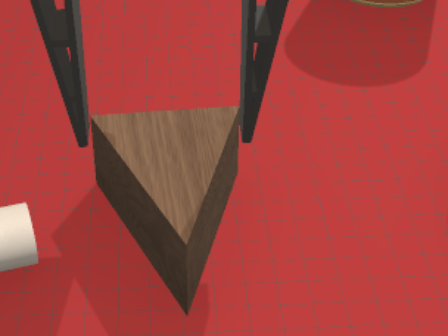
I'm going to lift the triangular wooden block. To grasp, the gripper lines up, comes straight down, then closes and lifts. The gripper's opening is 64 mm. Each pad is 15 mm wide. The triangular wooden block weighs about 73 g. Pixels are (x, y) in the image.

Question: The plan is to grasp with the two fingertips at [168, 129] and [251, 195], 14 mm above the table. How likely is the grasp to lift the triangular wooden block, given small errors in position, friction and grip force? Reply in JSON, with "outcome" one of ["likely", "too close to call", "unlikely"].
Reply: {"outcome": "too close to call"}
